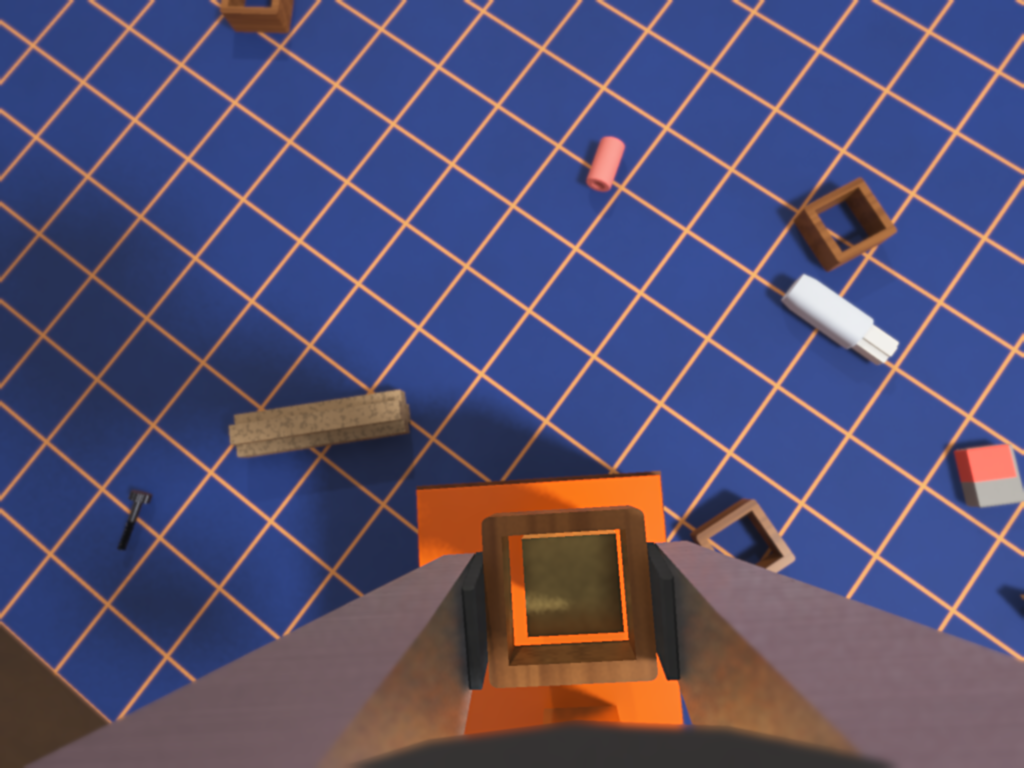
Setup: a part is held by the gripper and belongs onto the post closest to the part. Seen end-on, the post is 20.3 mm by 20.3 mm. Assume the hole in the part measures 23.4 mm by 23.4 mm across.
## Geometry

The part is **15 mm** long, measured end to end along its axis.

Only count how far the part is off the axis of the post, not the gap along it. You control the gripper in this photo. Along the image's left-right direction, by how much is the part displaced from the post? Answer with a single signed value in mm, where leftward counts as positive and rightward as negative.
+1.1 mm
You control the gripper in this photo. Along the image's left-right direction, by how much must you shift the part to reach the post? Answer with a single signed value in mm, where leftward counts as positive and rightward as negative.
-1.1 mm
